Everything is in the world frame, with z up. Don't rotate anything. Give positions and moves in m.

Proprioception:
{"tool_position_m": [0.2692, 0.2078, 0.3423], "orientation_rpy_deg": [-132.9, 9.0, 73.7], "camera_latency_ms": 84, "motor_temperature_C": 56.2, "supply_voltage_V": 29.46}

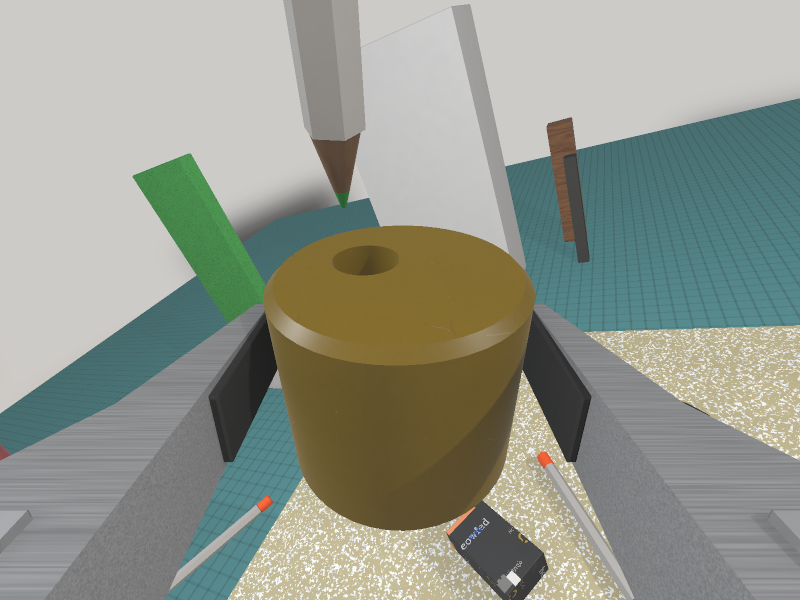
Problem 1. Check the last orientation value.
[-132.9, 9.0, 73.7]
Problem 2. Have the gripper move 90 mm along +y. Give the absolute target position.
[0.2692, 0.2978, 0.3423]
